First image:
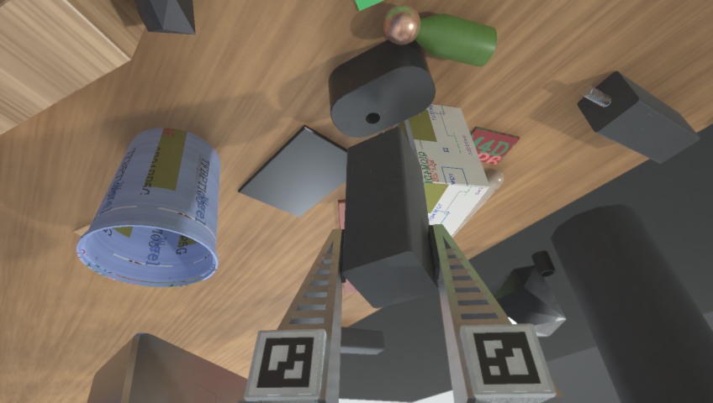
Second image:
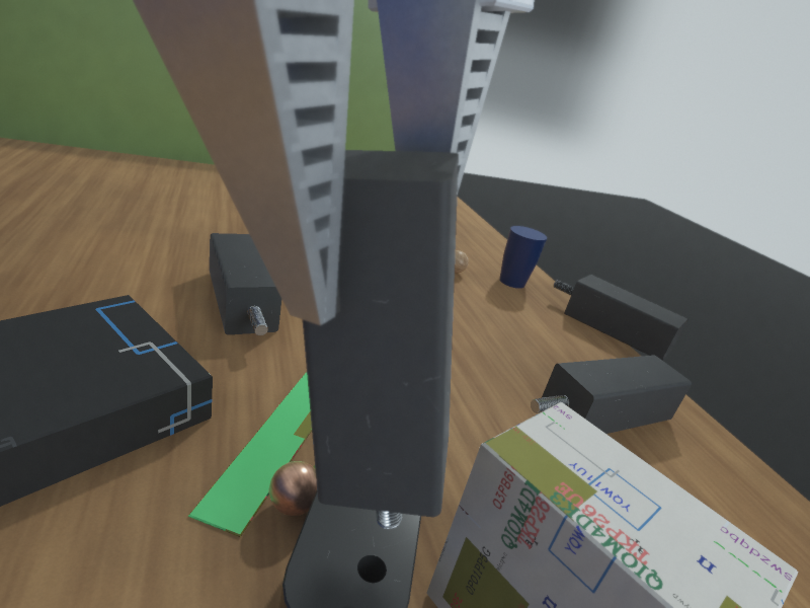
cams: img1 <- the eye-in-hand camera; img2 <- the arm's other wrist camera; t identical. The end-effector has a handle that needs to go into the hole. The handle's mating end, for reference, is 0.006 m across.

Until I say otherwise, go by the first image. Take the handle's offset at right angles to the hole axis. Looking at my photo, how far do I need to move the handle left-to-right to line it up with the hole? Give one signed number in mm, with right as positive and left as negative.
-3.4 mm
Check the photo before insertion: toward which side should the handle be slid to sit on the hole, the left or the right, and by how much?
The left, 3.4 mm
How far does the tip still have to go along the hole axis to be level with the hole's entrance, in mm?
13.7 mm
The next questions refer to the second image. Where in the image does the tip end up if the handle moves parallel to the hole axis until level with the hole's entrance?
[378, 557]
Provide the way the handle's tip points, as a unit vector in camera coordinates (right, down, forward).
[0.00, 0.90, 0.44]
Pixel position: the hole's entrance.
[372, 568]
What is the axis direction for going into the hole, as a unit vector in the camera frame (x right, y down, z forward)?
[-0.20, 0.87, 0.45]
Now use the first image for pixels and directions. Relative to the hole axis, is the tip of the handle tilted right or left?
right
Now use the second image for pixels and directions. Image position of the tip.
[389, 519]
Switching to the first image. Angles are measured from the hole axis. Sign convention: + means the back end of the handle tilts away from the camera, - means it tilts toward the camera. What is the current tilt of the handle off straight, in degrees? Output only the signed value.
-11
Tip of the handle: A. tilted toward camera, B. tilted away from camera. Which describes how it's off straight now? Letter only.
B
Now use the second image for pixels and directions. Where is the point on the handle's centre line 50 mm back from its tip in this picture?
[385, 328]
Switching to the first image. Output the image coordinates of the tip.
[383, 136]
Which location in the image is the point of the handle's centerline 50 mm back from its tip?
[387, 214]
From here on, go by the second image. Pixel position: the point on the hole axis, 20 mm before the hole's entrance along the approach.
[387, 510]
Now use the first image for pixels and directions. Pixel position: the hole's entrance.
[372, 118]
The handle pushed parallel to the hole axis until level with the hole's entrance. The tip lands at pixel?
[379, 116]
